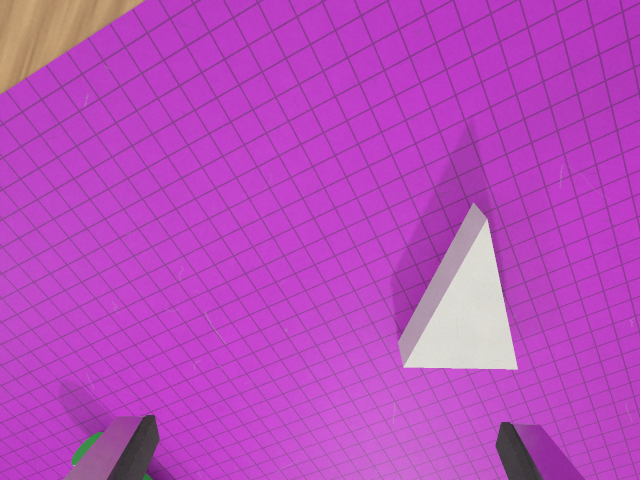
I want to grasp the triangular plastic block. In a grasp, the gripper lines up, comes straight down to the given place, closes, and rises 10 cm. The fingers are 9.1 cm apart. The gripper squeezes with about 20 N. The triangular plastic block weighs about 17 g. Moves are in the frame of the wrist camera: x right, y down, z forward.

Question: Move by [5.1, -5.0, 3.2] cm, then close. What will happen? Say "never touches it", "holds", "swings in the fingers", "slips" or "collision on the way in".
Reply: holds

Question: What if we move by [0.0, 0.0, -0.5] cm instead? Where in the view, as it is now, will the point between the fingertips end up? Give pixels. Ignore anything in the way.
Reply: [326, 438]

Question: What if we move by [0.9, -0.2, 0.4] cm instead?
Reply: [357, 417]

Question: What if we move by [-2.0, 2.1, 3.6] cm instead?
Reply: [268, 445]
